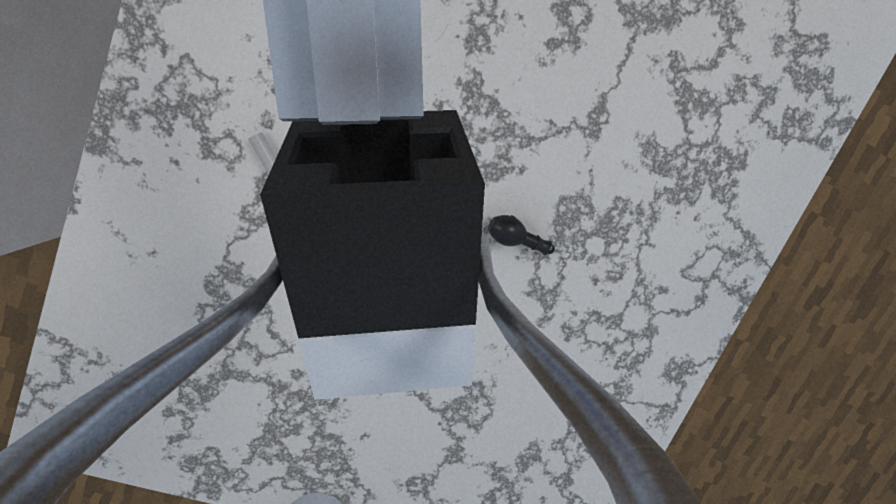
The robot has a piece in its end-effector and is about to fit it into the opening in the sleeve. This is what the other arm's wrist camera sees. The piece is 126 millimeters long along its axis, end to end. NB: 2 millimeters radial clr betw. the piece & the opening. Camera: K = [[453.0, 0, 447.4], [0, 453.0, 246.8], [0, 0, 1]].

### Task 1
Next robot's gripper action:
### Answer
Tilt the piece's back end 15° towards the camera, pivoting on its tip. Move the piece 4.5 mm right and 6.0 mm towards the camera. Then guide it straight in.
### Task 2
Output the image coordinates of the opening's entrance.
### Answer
(376, 144)
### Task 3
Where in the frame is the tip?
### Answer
(354, 118)
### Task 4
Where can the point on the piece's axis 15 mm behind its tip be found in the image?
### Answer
(348, 49)
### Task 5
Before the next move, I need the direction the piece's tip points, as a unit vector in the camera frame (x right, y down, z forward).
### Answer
[0.01, 0.94, 0.35]
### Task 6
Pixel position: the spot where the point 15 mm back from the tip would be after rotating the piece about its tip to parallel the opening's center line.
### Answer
(346, 50)
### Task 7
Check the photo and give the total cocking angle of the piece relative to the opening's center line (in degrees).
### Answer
16
